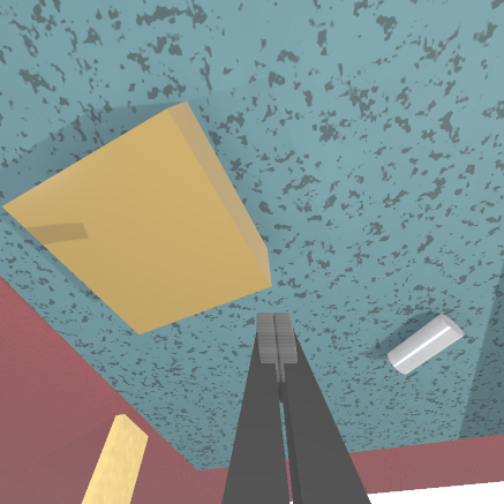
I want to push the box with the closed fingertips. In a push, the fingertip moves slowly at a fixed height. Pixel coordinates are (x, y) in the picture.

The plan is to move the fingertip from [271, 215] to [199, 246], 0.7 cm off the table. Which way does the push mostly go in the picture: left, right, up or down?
left

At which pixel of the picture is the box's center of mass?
[160, 231]

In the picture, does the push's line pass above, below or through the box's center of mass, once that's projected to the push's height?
Below it

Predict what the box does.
It slides, and turns clockwise by about 30° (seen from above).
